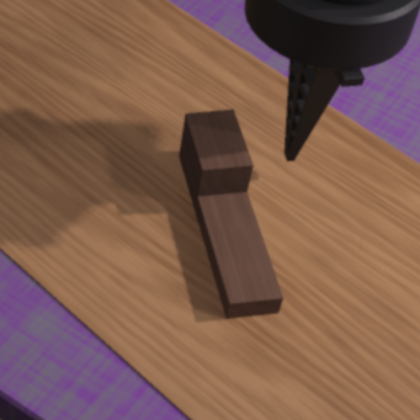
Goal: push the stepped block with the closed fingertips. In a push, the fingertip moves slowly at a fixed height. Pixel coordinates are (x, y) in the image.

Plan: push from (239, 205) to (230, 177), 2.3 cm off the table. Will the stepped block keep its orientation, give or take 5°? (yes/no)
yes
